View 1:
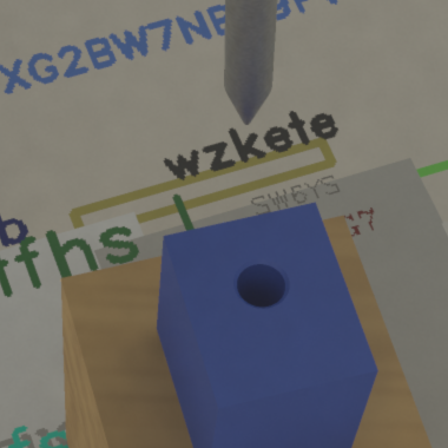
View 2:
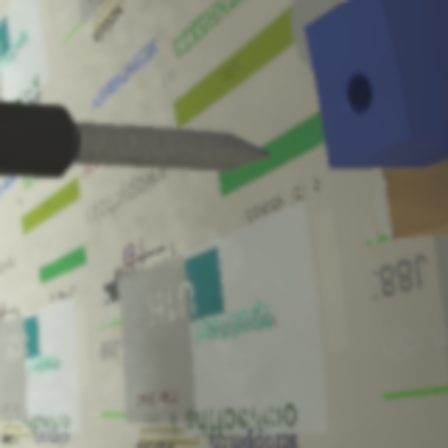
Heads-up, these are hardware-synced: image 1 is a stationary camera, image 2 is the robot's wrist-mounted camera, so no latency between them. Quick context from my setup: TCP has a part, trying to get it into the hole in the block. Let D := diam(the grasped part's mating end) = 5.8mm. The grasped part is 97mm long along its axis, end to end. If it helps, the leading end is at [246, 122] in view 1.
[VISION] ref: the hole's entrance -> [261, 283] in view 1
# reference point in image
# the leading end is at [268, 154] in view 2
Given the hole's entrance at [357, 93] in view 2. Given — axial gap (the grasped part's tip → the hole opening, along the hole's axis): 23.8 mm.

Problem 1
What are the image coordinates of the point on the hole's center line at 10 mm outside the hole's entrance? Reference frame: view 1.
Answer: [268, 246]

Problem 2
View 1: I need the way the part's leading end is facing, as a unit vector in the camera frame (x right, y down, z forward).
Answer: [0.04, 0.44, 0.90]

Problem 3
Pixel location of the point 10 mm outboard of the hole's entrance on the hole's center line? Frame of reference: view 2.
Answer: [317, 91]

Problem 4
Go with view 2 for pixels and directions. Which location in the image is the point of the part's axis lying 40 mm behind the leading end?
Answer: [44, 141]

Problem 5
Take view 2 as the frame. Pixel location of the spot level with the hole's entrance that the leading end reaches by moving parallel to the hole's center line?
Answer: [371, 154]

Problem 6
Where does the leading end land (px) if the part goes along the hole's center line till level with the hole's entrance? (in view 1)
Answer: [232, 219]

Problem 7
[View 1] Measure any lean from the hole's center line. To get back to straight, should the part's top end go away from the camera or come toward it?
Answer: Away

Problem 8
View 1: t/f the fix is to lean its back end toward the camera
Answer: false

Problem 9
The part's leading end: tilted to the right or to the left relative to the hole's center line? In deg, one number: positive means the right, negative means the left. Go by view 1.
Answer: 3

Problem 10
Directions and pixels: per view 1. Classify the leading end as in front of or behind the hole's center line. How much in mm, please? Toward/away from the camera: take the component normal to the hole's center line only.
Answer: Behind, 9.3 mm

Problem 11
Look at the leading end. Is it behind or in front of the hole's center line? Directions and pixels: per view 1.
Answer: Behind

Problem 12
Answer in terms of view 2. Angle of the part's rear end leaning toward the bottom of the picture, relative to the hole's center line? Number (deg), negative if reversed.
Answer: -3
